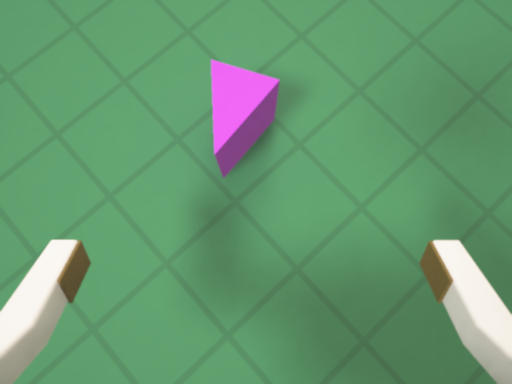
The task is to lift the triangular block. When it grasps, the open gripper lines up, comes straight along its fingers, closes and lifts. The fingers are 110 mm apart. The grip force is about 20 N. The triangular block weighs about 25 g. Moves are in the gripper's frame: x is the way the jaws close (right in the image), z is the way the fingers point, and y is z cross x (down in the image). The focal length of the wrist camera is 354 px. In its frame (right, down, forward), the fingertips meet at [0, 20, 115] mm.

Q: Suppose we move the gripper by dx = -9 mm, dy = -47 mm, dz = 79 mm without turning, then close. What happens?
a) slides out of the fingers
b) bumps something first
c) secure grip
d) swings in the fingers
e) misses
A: e

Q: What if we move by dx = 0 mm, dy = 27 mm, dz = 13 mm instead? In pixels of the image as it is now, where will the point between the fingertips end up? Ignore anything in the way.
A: [255, 274]

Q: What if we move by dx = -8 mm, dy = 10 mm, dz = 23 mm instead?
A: [234, 224]

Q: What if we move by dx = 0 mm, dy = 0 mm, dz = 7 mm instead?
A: [255, 237]

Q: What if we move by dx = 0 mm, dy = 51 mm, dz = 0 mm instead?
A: [255, 334]

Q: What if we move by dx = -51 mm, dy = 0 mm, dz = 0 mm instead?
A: [98, 251]

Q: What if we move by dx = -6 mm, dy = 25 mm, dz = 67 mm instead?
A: [244, 187]
